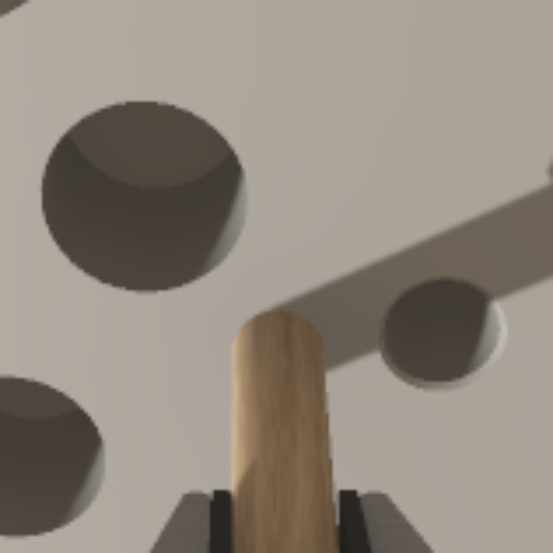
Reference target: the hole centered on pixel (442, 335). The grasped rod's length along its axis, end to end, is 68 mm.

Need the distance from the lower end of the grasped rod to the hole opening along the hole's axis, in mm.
0.2

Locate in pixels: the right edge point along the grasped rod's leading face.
x=322, y=345

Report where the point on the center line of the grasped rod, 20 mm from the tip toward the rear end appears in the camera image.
x=281, y=442

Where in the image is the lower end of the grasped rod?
x=277, y=350

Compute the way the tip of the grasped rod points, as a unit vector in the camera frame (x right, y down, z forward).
[0.00, -0.56, 0.83]

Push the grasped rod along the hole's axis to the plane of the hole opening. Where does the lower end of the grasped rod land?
x=277, y=349

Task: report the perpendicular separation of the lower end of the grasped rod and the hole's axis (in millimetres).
18.9
